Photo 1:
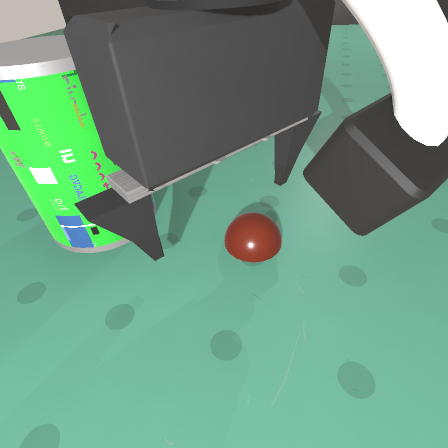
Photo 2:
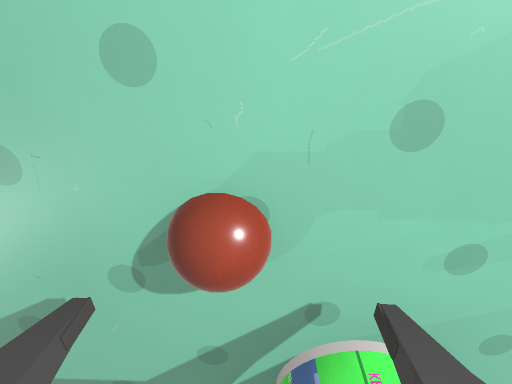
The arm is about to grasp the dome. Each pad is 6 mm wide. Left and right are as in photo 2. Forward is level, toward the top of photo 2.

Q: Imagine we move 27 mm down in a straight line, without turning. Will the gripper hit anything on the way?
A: Yes.
